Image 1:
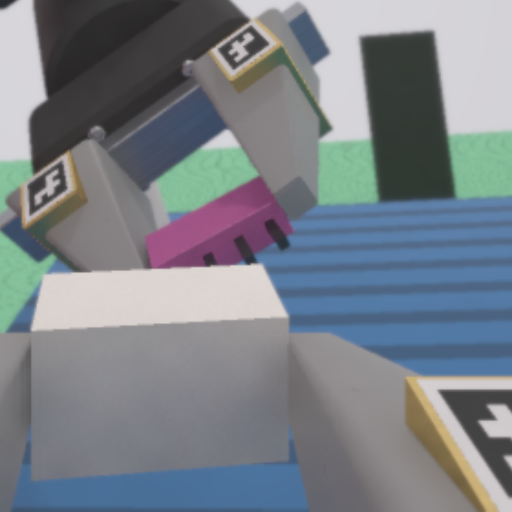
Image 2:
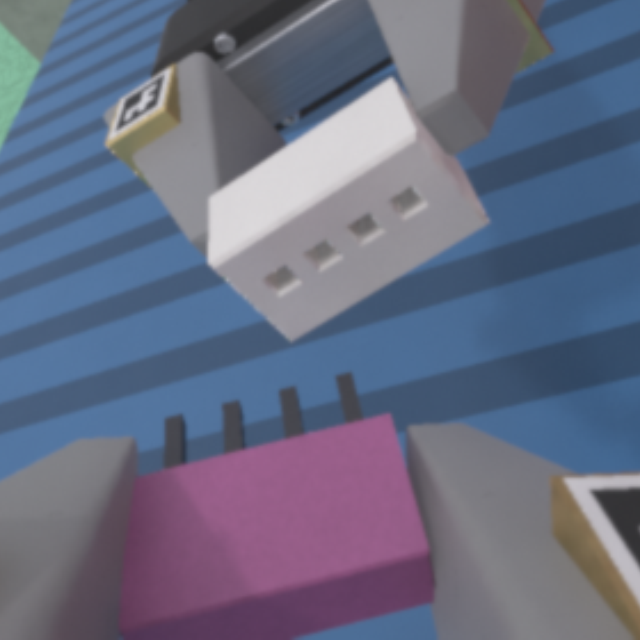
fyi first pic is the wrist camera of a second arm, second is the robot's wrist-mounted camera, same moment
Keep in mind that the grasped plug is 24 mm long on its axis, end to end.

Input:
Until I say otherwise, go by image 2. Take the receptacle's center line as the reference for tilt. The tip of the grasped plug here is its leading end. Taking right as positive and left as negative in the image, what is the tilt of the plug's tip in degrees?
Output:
-2.4°
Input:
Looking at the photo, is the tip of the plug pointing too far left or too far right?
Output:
It's pointing too far left.
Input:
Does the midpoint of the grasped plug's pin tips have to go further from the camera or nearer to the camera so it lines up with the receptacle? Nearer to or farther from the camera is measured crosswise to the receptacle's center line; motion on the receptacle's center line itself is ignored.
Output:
Nearer
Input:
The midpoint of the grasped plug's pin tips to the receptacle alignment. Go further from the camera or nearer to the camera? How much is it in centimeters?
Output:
Nearer, 1.0 cm
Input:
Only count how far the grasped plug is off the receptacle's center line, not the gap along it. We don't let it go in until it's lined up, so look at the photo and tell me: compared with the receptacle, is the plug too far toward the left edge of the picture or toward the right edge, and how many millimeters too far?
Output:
Toward the left edge, 15 mm
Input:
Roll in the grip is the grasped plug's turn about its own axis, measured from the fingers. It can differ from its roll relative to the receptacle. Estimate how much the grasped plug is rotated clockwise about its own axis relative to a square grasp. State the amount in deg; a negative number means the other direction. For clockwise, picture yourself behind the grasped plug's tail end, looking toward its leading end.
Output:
-10.0
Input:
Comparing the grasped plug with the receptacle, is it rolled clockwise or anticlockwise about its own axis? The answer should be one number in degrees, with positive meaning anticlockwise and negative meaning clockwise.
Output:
-25.3
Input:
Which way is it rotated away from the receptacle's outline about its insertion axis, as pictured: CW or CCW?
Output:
CW
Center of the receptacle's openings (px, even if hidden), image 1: (156, 321)
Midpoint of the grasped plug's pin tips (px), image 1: (235, 271)
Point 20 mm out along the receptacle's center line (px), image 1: (149, 262)
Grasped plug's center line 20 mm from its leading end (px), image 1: (213, 228)
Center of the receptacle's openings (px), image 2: (343, 242)
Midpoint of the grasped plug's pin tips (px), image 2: (260, 400)
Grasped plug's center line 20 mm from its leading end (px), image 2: (278, 569)
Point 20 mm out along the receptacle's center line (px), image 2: (370, 358)
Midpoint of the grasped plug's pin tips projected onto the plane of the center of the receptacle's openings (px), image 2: (254, 302)
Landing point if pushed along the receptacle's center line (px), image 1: (254, 320)
